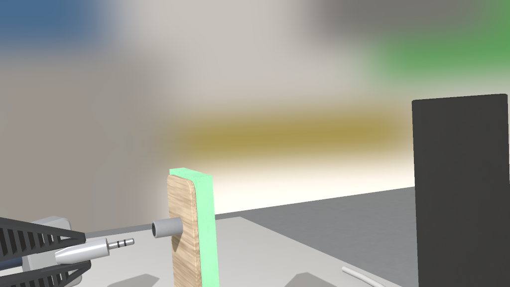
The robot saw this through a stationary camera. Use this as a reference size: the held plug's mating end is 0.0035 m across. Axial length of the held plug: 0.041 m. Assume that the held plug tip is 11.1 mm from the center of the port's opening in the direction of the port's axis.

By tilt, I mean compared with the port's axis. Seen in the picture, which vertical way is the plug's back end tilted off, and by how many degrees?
Down, 3.6°
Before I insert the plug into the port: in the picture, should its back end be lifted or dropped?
Lifted
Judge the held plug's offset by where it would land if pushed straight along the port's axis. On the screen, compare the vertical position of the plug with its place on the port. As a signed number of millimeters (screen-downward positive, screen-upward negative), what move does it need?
-4.4 mm
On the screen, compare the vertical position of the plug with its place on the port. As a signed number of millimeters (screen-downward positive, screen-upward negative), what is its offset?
+4.4 mm
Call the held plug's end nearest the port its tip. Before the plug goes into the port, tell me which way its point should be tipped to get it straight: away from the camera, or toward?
Away
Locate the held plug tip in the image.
[134, 240]
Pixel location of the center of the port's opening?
[153, 229]
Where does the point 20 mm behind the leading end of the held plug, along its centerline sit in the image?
[96, 249]
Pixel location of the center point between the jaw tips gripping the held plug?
[87, 250]
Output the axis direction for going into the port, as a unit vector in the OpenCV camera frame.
[0.91, -0.09, 0.41]
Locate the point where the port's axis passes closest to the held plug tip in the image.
[133, 232]
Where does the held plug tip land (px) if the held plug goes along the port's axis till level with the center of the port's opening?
[154, 237]
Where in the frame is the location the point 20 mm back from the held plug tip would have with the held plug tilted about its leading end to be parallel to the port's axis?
[96, 246]
